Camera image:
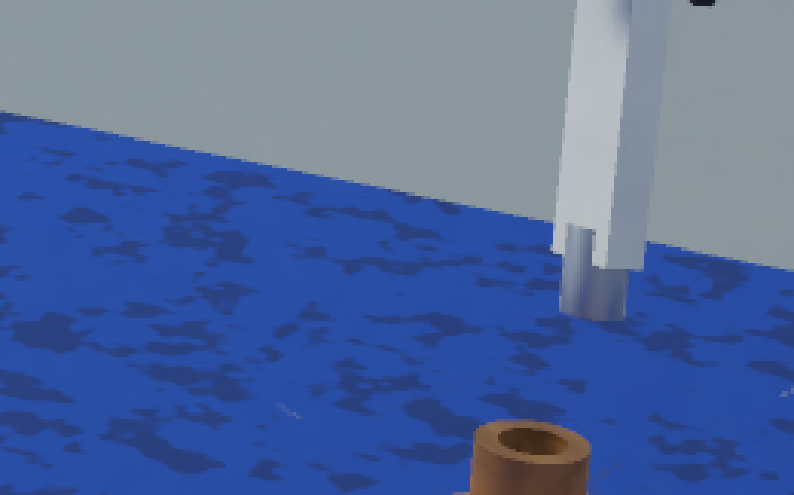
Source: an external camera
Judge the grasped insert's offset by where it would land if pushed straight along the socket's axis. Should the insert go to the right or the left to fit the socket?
It should go to the left.
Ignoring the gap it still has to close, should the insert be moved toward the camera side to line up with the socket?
Yes
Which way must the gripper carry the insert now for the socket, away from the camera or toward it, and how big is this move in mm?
Toward the camera, 7.9 mm.
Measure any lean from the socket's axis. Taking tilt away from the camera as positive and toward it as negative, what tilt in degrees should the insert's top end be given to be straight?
-11°
